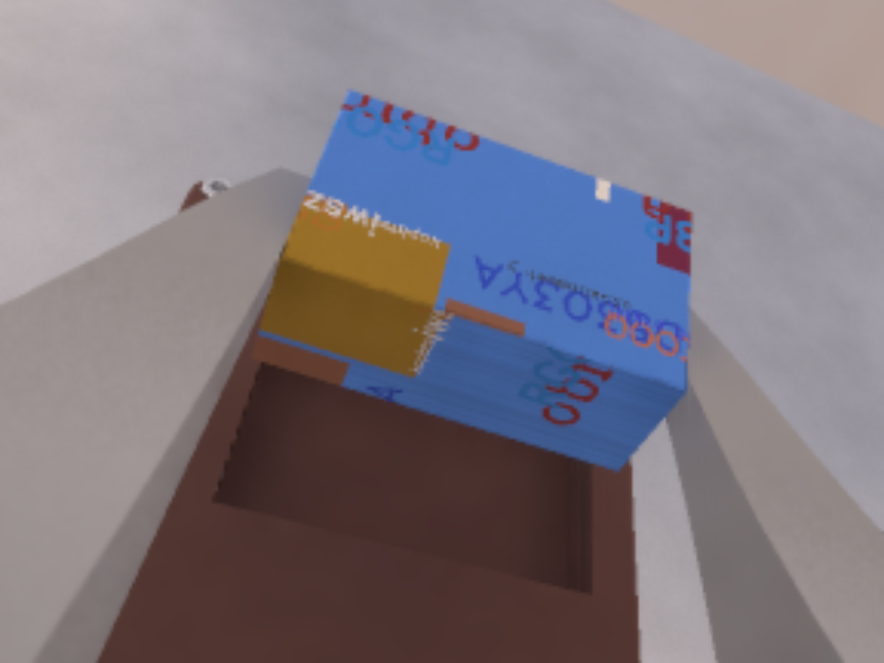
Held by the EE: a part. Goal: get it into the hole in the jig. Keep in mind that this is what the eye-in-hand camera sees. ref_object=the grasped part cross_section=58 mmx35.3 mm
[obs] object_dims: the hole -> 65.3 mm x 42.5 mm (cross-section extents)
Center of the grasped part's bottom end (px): [461, 326]
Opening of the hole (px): [425, 447]
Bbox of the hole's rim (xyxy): [212, 316, 592, 595]
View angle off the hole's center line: 40°
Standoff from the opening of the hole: 31.7 mm
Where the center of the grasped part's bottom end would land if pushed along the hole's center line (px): [406, 444]
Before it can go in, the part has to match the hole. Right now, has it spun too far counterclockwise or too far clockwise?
clockwise
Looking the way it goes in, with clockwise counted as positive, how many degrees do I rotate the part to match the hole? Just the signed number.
-2
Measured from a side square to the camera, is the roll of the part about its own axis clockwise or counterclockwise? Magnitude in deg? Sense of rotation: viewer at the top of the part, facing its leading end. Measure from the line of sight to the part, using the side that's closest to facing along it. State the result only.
Counterclockwise, 12°
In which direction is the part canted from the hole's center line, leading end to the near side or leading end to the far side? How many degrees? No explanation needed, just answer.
Far side, 9°
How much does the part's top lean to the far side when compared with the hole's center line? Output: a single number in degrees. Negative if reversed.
-9
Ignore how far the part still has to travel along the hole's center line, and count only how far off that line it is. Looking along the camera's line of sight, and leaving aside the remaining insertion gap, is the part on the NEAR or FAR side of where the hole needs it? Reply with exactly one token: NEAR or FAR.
NEAR
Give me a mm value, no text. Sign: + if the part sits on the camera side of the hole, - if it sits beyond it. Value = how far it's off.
1.2
